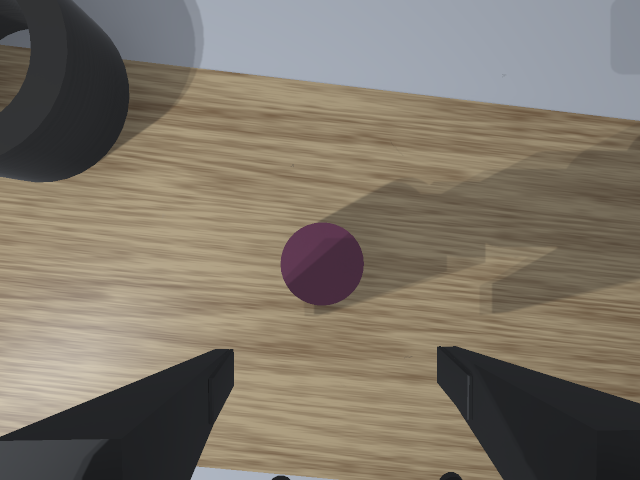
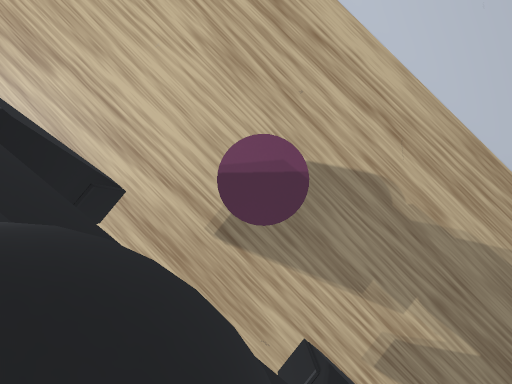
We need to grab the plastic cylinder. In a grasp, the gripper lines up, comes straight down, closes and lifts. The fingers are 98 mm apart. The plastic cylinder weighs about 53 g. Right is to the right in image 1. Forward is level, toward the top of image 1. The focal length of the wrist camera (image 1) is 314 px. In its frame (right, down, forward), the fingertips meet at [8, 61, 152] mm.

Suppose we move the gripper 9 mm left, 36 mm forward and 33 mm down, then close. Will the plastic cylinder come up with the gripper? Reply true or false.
true

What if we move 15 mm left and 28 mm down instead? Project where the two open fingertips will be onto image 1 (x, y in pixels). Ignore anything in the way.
[220, 346] and [391, 344]

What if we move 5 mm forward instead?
[234, 357] and [436, 354]

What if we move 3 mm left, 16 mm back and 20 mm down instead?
[238, 380] and [417, 377]

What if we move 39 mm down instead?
[250, 339] and [411, 337]

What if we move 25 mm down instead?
[245, 347] and [419, 345]

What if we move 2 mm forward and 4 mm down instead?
[236, 359] and [433, 356]
